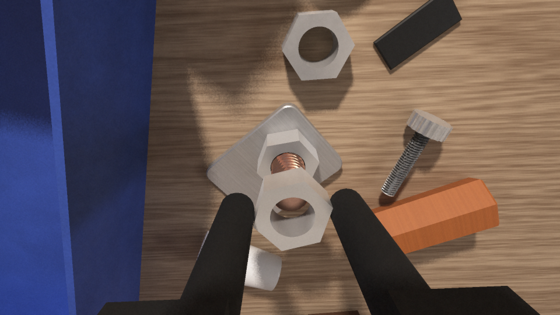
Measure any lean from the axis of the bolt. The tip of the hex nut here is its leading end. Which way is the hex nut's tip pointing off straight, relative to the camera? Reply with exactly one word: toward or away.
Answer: away
